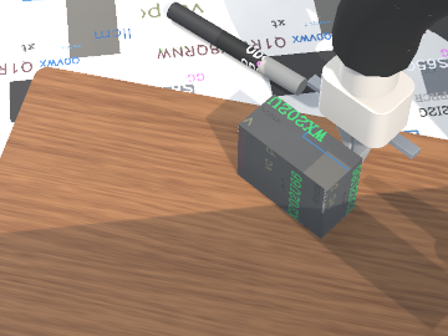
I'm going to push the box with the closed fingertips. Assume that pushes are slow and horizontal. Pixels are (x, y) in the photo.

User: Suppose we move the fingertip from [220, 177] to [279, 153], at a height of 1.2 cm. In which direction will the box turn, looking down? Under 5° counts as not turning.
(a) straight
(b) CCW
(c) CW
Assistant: c
